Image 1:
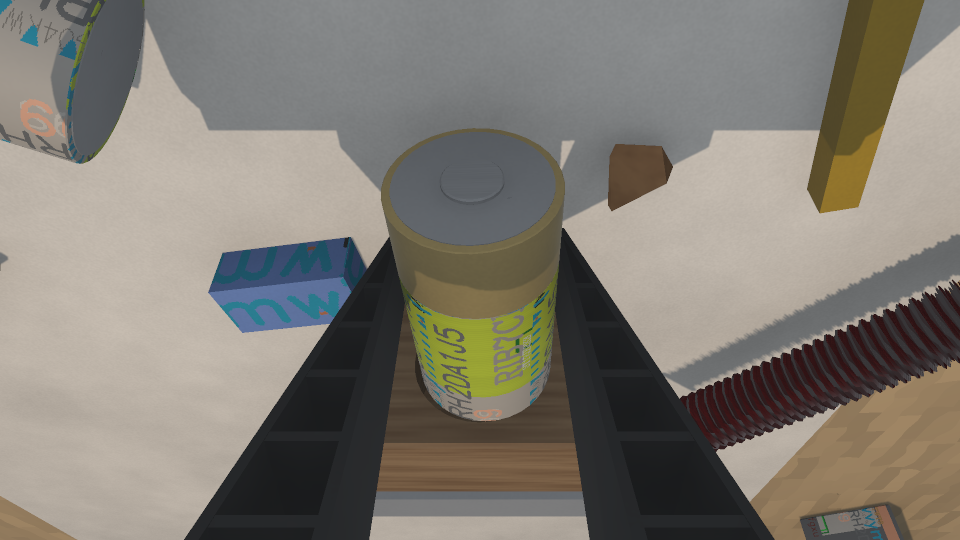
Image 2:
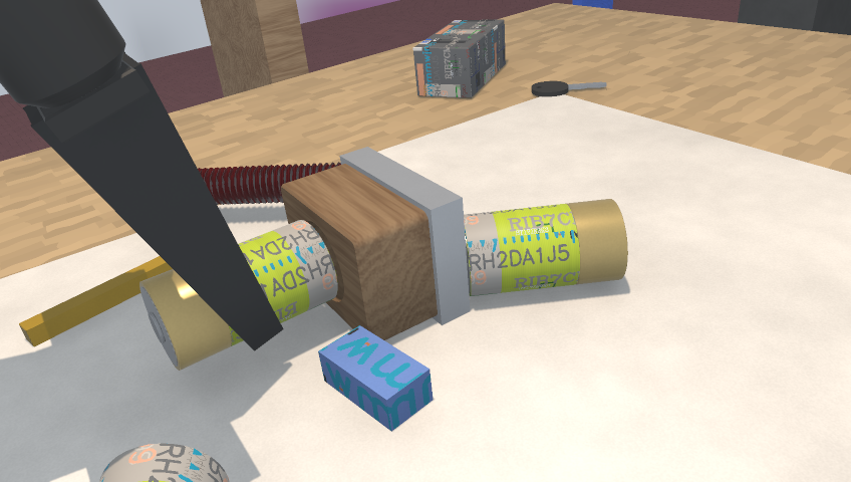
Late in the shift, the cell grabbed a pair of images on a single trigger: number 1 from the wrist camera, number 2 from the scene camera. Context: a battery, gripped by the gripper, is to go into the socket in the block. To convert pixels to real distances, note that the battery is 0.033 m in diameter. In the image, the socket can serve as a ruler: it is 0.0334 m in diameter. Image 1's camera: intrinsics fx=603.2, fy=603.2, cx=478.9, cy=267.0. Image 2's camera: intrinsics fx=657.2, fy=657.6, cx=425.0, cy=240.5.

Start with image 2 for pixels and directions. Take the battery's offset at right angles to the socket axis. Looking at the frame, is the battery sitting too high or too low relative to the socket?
Too high
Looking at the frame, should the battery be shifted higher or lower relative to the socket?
Lower
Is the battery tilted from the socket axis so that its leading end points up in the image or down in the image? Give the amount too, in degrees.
Up, 1°
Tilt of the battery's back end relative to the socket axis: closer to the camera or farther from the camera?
Closer
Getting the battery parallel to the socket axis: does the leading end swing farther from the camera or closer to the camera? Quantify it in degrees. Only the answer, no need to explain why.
Closer, 2°
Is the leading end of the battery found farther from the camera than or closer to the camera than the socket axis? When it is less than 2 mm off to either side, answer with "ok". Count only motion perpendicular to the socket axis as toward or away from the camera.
ok
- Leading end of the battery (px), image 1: (485, 362)
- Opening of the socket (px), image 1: (479, 362)
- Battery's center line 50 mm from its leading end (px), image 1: (475, 226)
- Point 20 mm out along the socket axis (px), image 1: (479, 317)
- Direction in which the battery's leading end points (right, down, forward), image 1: [0.05, 0.64, 0.76]
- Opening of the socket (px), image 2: (322, 261)
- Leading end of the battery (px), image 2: (316, 259)
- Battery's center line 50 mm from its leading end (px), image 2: (190, 313)
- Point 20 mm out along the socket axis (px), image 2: (274, 281)
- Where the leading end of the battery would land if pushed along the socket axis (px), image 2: (320, 257)
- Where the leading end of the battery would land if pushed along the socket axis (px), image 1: (485, 365)
